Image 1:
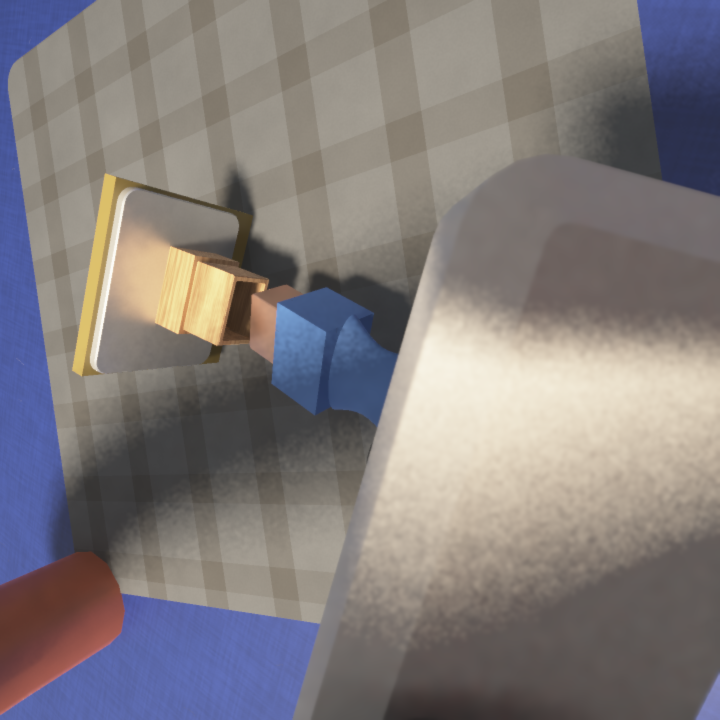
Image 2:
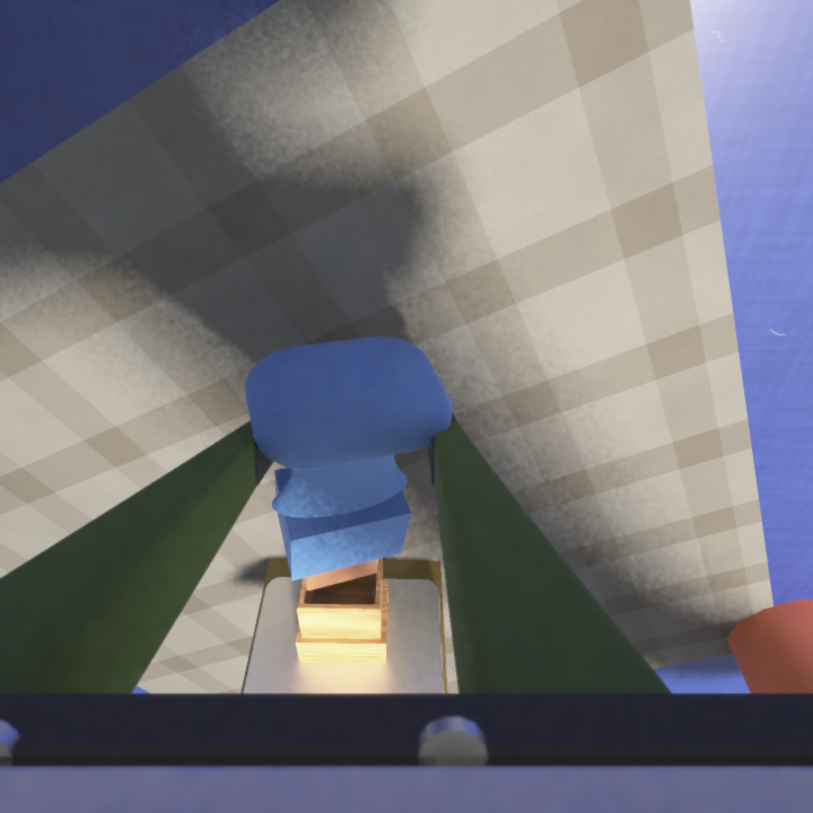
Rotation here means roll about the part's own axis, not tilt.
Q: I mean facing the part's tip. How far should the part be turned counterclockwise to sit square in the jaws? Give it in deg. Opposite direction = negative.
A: +19
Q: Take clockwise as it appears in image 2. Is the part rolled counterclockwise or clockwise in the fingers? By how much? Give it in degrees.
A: 19 degrees counterclockwise
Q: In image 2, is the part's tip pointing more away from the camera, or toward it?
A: away
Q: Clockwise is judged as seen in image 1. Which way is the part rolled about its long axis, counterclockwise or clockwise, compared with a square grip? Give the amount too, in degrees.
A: 19 degrees counterclockwise
